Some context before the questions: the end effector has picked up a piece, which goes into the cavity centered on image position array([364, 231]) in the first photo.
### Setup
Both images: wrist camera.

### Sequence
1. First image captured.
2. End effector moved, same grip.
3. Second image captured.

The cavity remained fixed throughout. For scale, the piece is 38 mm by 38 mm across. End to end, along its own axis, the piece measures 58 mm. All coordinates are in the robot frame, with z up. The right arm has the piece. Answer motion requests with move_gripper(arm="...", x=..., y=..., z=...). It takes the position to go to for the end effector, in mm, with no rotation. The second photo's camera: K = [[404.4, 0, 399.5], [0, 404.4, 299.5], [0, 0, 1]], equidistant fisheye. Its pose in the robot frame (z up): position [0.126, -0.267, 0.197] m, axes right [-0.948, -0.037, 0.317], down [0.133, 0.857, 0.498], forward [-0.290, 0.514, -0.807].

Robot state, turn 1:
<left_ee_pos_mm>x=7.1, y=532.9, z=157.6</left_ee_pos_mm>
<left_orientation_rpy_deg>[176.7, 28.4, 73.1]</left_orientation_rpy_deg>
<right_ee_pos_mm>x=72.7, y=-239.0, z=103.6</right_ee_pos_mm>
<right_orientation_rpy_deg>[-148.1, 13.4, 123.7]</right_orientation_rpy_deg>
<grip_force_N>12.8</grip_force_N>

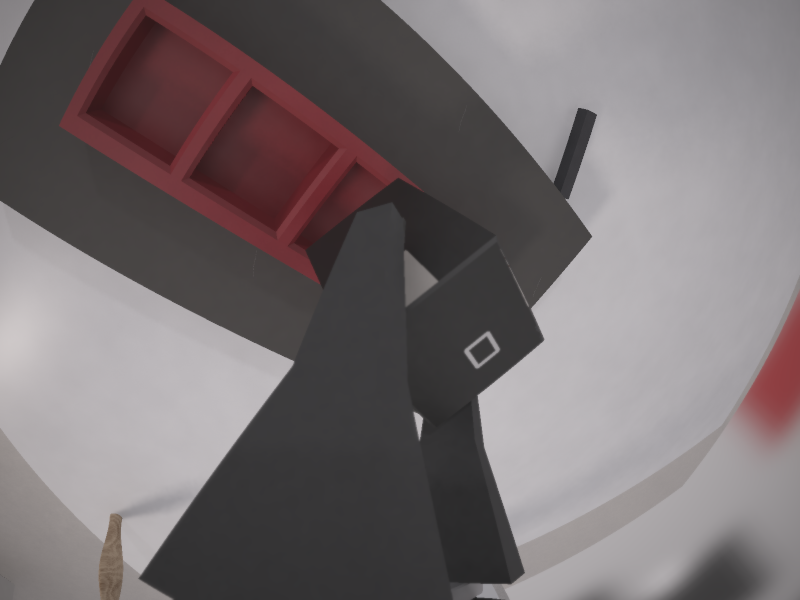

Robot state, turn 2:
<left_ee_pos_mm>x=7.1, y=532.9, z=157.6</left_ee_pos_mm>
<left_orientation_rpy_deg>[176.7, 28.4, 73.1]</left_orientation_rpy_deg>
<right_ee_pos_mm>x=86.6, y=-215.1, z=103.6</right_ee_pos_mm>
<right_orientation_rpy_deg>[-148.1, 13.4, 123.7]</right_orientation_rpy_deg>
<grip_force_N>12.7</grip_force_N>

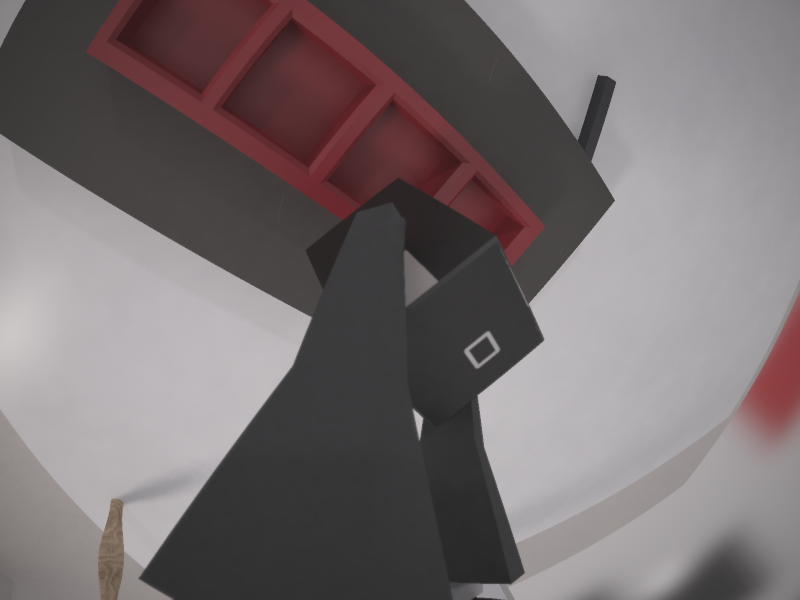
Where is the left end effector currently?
x=7.1, y=532.9, z=157.6
